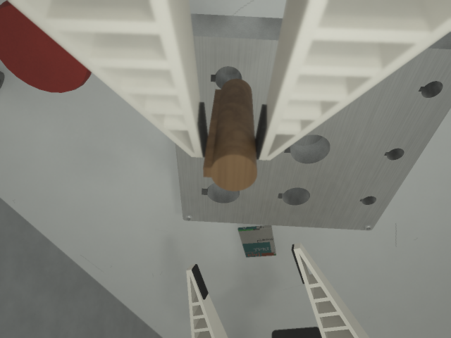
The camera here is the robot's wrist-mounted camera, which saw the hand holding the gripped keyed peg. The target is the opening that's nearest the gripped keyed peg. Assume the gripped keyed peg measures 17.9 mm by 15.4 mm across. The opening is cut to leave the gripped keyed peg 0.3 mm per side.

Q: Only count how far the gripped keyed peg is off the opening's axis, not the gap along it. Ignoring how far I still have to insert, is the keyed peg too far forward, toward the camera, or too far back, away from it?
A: It's too far forward.
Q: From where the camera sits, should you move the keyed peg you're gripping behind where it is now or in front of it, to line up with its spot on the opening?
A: Behind
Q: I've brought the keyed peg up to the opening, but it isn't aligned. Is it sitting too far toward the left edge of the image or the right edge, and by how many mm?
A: The right edge, 4.6 mm
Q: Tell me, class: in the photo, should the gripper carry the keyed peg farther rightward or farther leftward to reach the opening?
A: It should carry it farther leftward.
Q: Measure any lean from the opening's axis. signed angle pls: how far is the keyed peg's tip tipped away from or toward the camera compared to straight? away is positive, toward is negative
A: +8°
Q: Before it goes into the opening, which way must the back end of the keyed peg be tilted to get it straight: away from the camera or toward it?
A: The back end must be tilted 8° away from the camera.
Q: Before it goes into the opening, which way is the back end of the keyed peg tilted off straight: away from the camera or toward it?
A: The back end is tilted 8° toward the camera.
